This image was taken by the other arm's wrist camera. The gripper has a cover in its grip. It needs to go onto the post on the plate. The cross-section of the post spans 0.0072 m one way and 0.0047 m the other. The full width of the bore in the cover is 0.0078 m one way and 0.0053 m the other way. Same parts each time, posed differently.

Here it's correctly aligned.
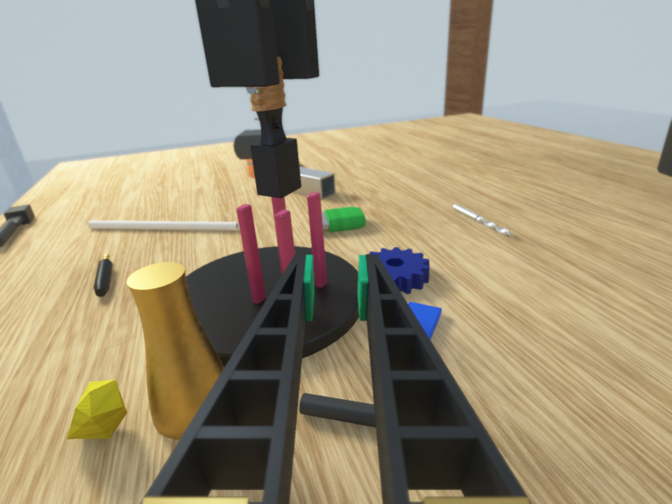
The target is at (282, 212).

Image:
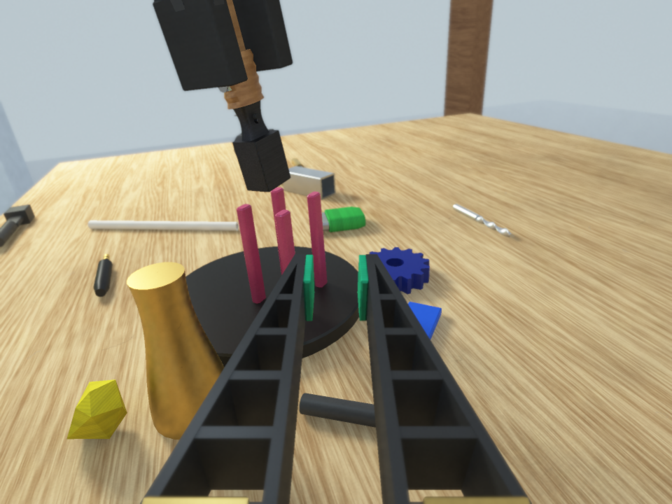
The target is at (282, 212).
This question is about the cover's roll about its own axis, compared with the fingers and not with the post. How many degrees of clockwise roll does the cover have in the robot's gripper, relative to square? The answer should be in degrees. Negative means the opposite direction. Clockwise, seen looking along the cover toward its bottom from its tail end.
1

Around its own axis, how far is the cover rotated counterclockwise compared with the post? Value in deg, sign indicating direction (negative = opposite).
-4

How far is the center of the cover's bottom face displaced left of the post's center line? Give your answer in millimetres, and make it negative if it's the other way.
4.0

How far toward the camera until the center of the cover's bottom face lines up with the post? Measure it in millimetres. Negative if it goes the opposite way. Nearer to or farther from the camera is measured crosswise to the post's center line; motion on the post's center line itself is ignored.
2.8
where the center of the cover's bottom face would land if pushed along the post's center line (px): (273, 211)

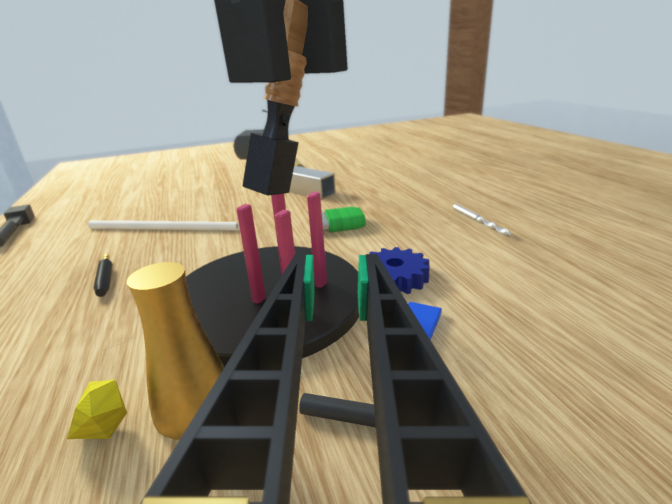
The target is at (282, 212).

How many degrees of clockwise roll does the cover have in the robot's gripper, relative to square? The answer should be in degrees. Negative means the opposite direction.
-13

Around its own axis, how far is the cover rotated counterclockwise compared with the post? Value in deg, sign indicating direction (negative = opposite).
1

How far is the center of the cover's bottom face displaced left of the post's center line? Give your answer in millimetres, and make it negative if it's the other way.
5.4

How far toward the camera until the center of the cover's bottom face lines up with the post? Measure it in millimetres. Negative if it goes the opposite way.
-7.8
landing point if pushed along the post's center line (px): (270, 220)

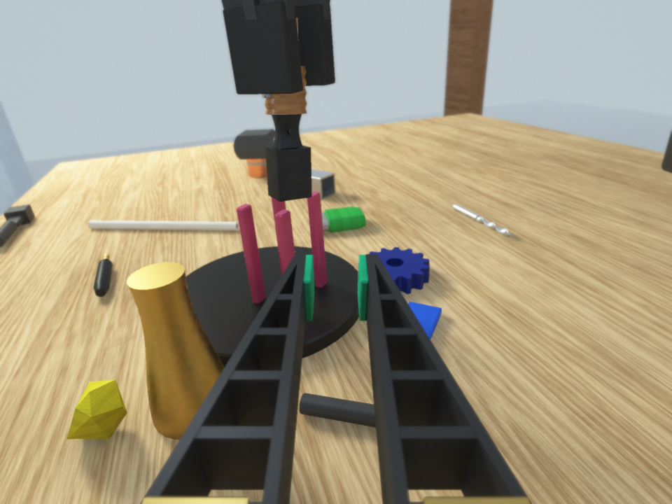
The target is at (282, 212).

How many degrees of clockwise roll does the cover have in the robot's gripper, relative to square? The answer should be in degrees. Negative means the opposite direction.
31

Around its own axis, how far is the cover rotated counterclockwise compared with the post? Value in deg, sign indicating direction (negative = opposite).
-31

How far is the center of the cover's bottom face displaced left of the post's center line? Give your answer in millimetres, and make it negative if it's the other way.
-4.0

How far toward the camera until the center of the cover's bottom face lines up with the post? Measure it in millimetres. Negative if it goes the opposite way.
0.9
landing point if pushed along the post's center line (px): (291, 210)

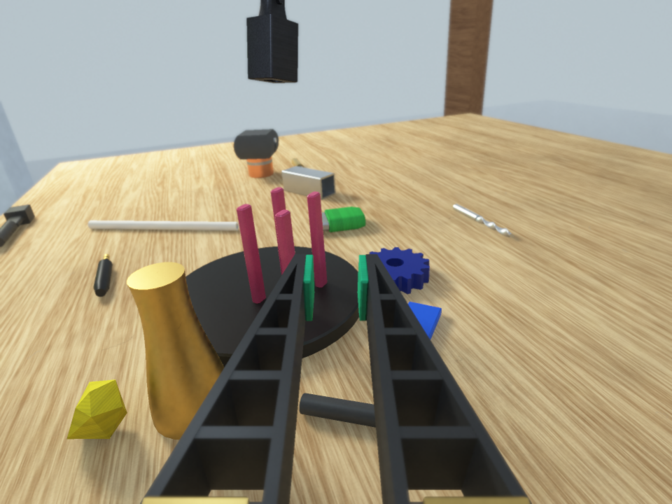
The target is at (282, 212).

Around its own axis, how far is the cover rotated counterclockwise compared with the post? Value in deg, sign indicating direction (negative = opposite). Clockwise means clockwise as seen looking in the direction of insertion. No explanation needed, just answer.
-6

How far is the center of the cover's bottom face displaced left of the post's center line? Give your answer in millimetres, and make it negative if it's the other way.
-2.6

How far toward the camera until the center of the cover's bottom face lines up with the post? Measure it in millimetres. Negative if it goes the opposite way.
4.0
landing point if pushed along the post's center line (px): (288, 208)

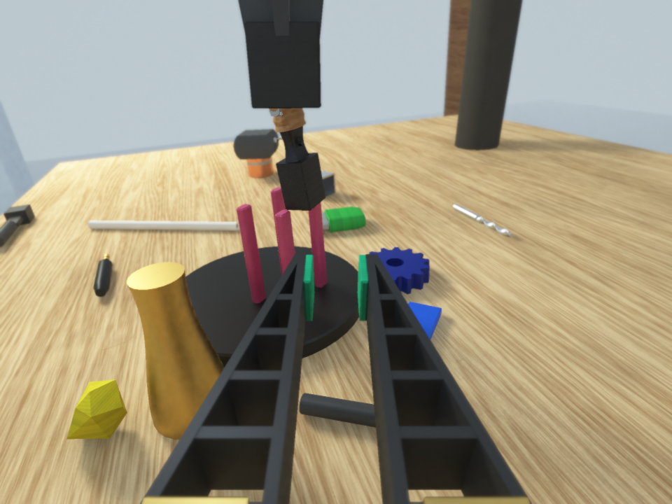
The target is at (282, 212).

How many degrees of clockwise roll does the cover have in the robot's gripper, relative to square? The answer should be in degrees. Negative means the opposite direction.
27

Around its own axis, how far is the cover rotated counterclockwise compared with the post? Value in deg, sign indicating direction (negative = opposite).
3

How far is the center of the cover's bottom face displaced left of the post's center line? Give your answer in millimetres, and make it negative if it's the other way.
-10.6

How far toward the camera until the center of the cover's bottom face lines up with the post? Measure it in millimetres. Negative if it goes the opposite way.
4.8
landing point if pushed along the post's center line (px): (306, 205)

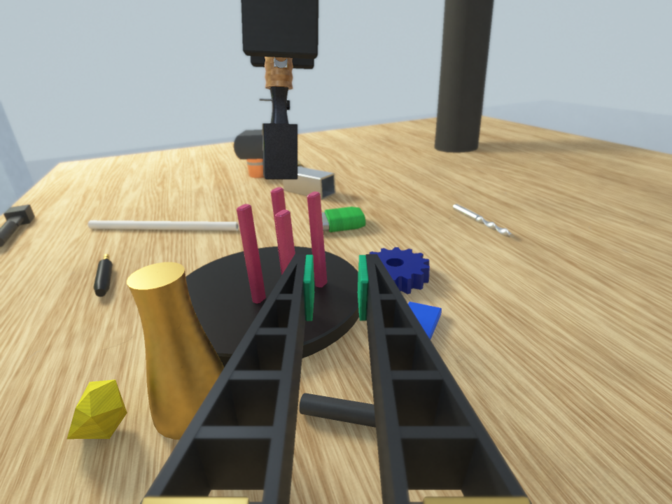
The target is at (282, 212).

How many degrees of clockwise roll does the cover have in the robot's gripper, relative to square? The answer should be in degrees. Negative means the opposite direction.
-6

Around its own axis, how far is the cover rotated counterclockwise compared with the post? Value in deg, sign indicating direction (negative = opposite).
41

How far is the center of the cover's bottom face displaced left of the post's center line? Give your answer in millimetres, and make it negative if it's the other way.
-0.8

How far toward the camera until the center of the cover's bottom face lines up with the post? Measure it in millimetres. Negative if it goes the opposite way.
-4.8
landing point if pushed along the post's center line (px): (284, 216)

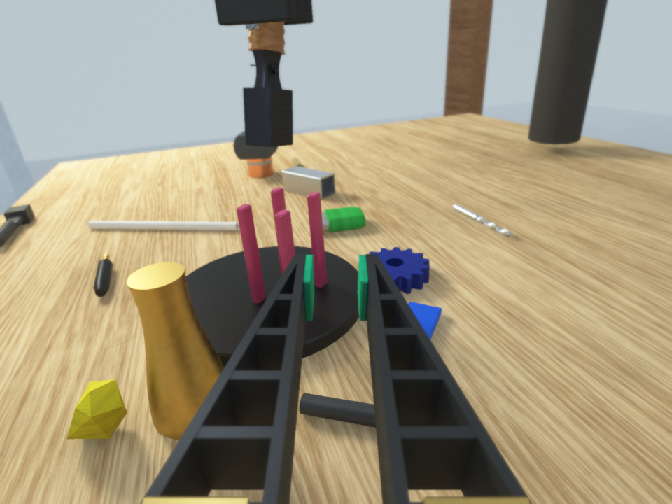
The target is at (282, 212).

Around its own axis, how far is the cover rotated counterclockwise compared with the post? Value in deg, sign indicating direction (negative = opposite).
1

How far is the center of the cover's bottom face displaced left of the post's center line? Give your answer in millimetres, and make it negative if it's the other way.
1.7

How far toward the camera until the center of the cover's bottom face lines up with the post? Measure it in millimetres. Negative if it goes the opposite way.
-0.7
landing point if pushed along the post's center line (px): (278, 213)
